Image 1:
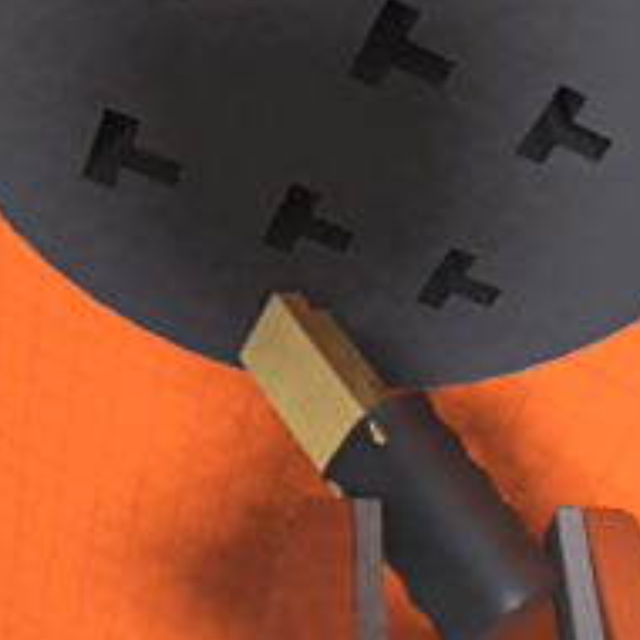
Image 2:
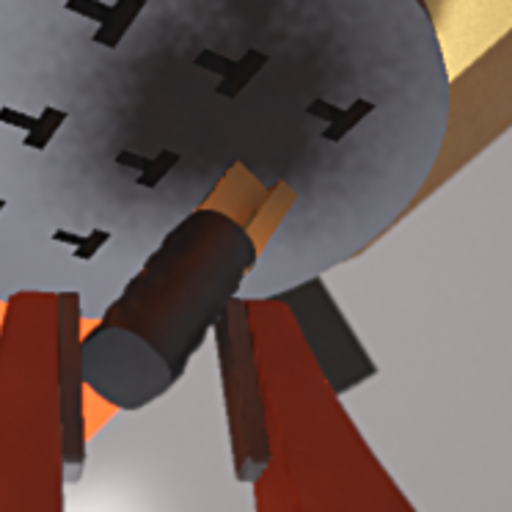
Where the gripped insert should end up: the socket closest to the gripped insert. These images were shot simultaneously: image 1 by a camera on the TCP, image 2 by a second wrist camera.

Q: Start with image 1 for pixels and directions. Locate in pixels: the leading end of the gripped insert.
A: (288, 321)
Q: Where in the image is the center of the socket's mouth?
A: (313, 228)
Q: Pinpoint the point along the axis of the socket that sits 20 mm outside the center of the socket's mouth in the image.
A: (316, 354)
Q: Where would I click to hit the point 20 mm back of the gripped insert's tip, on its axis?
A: (405, 478)
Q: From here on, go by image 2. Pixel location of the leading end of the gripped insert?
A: (255, 188)
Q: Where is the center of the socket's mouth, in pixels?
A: (225, 67)
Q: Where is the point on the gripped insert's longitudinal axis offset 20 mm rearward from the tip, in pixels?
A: (190, 276)
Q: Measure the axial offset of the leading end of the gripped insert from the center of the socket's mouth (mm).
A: 18.8
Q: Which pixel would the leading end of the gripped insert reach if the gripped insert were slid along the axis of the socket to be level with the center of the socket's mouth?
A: (239, 85)
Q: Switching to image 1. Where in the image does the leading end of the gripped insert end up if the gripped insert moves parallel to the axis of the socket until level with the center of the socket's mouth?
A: (288, 203)
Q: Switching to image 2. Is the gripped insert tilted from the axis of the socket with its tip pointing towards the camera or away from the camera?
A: Away
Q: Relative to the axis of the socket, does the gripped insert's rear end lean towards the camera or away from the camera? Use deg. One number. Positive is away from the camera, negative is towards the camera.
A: -22
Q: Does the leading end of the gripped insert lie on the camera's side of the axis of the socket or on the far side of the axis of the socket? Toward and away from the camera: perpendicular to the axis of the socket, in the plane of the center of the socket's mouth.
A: Far side
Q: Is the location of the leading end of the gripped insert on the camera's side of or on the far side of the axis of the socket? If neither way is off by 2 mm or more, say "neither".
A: Far side
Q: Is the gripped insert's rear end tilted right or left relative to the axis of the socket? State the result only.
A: Left
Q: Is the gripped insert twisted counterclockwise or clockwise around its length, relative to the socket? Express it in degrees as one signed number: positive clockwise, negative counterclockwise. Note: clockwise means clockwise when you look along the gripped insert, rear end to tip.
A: 3
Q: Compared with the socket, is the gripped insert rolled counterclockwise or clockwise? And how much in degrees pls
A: 3° clockwise
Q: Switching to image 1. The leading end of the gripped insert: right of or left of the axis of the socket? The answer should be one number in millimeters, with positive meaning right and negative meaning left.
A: -2.6
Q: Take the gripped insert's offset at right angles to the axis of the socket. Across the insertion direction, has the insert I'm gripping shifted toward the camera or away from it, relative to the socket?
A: It has shifted toward the camera.
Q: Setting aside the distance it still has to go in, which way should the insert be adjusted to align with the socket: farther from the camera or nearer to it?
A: Farther
